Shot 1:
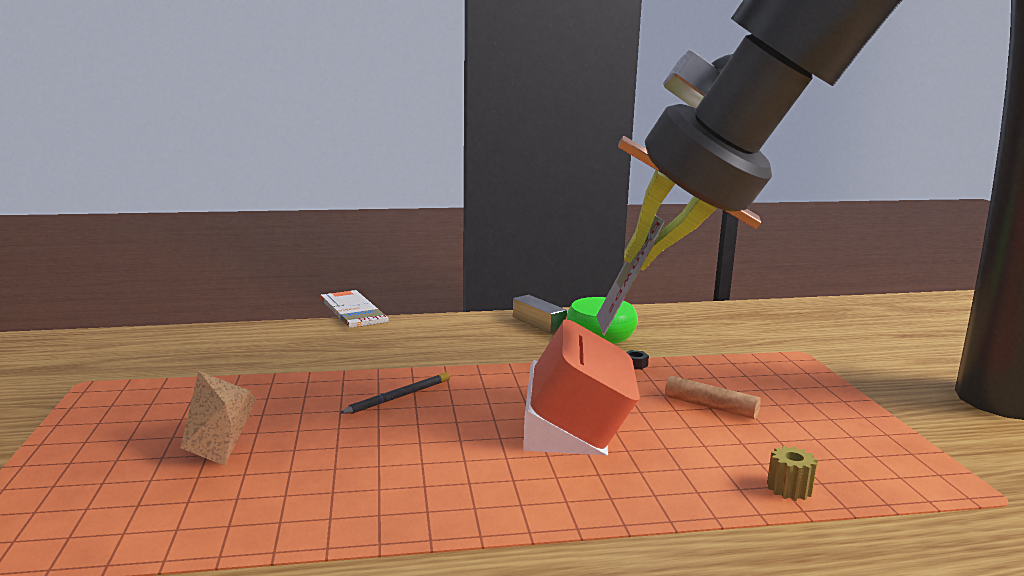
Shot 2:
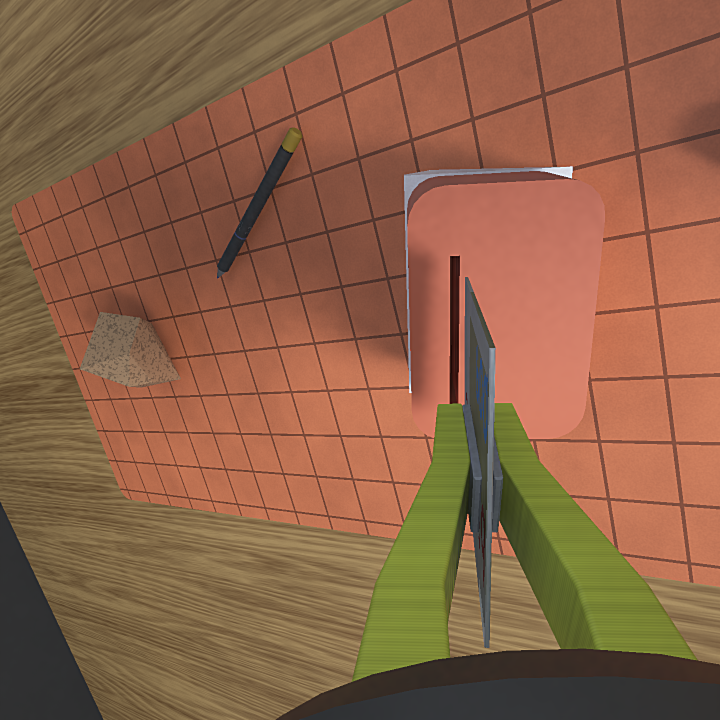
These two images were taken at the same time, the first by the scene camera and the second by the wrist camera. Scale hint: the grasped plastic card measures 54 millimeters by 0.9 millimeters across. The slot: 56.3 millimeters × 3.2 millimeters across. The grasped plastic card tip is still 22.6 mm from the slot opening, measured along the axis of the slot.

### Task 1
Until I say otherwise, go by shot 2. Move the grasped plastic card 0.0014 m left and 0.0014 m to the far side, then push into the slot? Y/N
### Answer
No. That move goes the wrong way. Swing the grasped plastic card's tail end 7° to the far side, pivoting on its tip. Shift the grasped plastic card 0.0014 m left and 0.0014 m to the near side. Then slide it straight in.
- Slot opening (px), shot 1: (581, 349)
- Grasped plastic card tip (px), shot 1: (599, 325)
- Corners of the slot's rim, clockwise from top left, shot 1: (578, 334), (582, 336), (583, 365), (579, 363)
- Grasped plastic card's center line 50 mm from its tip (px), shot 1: (633, 263)
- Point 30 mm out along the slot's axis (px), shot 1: (603, 315)
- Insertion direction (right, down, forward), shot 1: [-0.49, 0.82, 0.29]
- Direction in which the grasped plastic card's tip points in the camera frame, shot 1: [-0.45, 0.87, 0.19]
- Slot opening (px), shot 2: (454, 337)
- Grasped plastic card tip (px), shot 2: (465, 364)
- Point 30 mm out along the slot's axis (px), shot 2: (462, 370)
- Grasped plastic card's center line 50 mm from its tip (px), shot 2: (475, 425)
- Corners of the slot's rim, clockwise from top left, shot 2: (450, 256), (459, 255), (458, 409), (449, 410)
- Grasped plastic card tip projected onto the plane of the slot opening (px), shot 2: (459, 339)
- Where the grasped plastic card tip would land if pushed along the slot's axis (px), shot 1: (583, 351)
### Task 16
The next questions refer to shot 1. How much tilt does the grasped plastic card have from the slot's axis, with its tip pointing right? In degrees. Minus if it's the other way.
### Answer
5
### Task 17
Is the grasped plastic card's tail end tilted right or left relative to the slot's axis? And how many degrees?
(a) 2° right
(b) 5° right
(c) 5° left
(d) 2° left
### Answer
c
